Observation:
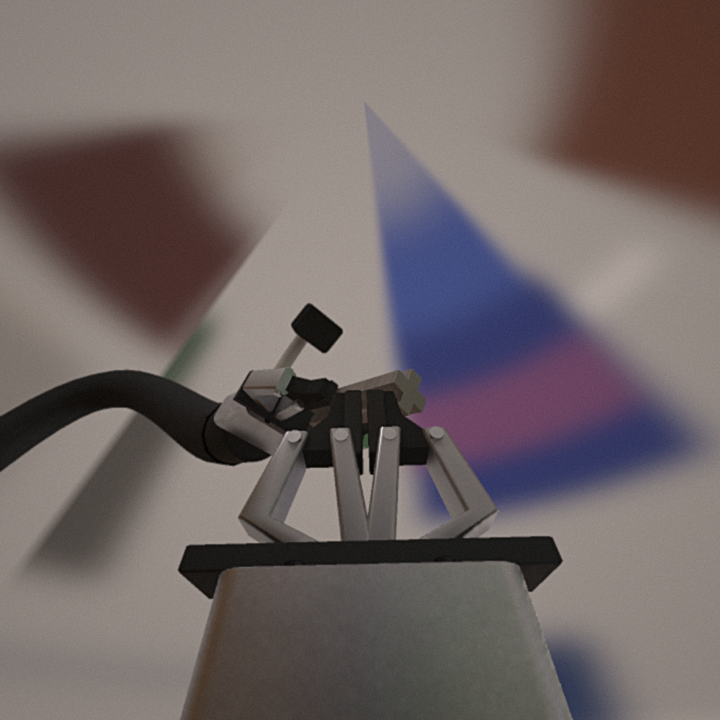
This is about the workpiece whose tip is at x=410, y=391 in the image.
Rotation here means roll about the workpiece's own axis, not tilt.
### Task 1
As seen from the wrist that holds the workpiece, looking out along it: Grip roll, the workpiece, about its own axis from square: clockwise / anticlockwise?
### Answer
anticlockwise

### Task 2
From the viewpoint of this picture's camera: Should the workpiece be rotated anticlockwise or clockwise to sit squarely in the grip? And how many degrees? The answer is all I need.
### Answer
anticlockwise, 6.8°

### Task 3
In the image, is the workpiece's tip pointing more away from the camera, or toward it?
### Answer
toward
